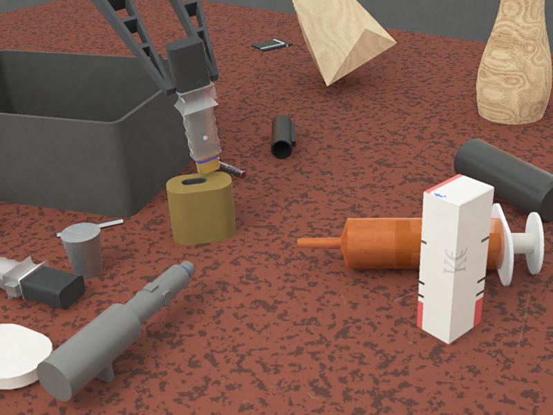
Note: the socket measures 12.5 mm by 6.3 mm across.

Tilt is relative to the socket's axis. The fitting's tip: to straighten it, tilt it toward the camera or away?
Toward, by 6°.
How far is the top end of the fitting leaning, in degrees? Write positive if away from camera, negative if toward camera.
-6°
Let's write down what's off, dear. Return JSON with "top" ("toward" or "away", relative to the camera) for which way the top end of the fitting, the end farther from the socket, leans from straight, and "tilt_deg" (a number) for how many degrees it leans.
{"top": "toward", "tilt_deg": 6}
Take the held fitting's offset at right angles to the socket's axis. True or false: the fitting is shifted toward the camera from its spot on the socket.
False
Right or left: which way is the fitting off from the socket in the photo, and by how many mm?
Right, 8.4 mm
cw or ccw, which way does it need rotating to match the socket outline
cw
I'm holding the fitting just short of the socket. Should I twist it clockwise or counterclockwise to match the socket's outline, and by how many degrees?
Clockwise, 15 degrees.
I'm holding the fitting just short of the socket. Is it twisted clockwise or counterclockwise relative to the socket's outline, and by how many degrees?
Counterclockwise, 15 degrees.
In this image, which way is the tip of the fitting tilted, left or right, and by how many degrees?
Right, 5 degrees
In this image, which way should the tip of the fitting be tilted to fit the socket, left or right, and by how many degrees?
Left, 5 degrees
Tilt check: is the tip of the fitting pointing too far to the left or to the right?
right
